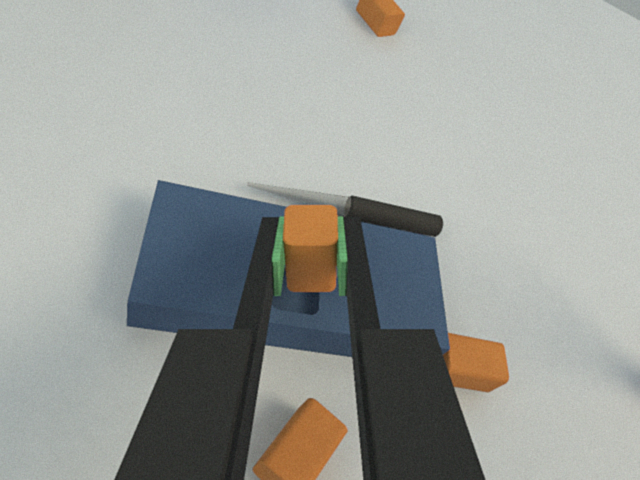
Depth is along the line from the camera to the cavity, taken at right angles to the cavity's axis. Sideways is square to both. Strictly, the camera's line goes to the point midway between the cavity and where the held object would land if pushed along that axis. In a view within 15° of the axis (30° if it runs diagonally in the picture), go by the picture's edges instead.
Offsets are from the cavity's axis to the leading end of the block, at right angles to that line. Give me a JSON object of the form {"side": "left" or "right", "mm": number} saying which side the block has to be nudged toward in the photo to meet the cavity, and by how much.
{"side": "left", "mm": 1.5}

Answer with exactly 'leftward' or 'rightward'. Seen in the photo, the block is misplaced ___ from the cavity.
rightward

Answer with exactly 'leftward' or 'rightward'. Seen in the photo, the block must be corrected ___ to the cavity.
leftward

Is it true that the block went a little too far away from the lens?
Yes

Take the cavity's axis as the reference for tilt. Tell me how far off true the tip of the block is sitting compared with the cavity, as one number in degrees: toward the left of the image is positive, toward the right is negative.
-19°

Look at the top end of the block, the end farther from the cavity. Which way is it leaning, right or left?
Left
